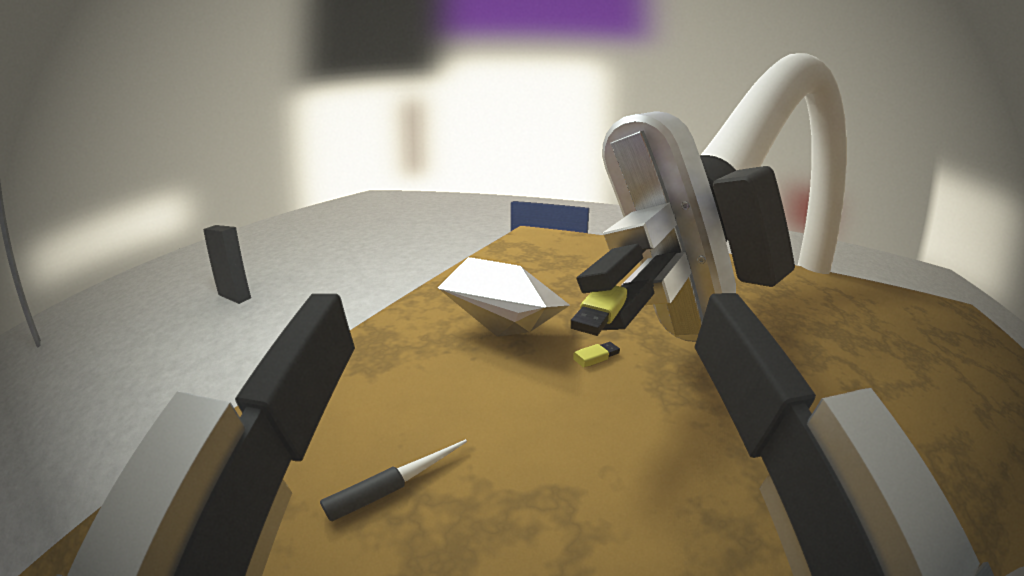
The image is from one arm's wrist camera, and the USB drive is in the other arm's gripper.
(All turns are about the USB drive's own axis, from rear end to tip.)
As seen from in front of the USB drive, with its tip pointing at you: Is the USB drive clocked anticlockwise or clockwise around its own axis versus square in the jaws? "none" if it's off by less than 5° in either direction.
Clockwise
